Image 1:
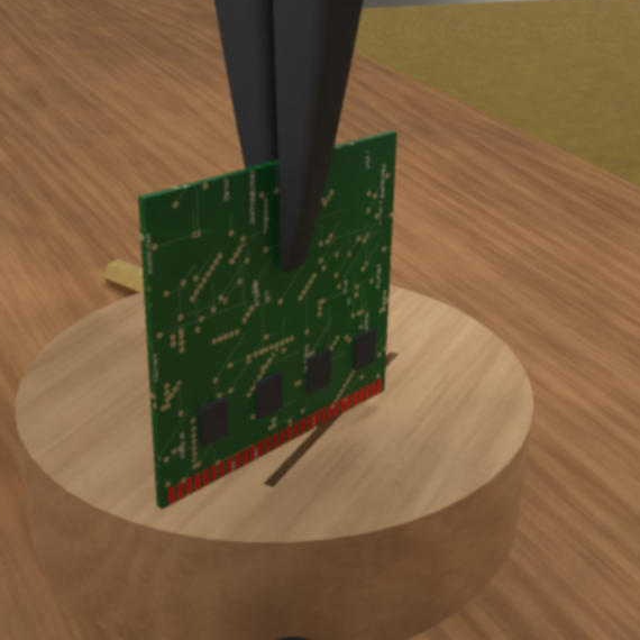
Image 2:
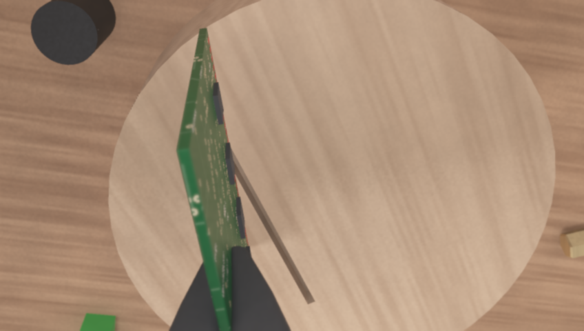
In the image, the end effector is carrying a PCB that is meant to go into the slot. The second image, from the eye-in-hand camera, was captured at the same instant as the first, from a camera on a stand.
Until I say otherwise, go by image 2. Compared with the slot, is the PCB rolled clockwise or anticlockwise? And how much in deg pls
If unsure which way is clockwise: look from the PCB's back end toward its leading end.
17° clockwise

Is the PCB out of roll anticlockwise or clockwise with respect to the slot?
Clockwise

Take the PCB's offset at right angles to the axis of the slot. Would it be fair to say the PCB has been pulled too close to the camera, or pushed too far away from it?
pulled

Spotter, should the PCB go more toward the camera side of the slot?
No

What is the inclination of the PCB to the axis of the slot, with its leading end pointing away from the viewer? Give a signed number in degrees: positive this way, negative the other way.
-1

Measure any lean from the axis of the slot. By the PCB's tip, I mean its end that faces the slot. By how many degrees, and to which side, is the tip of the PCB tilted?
2° to the left

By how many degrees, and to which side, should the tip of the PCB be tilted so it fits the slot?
2° to the right
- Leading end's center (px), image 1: [282, 443]
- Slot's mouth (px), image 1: [338, 411]
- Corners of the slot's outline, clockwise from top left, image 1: [390, 351], [398, 354], [273, 486], [263, 483]
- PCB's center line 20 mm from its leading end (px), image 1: [282, 358]
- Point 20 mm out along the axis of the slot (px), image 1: [341, 335]
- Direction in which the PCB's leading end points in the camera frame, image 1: [-0.07, 0.90, 0.42]
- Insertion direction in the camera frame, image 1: [-0.08, 0.89, 0.45]
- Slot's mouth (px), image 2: [266, 220]
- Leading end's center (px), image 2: [228, 155]
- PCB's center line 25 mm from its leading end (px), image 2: [227, 209]
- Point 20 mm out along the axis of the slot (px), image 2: [268, 265]
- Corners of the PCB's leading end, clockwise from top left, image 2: [200, 33], [207, 32], [250, 255], [244, 256]
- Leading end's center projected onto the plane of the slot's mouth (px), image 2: [228, 145]
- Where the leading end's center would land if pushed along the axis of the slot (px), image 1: [282, 465]

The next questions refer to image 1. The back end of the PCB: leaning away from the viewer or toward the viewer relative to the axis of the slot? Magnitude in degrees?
2° away
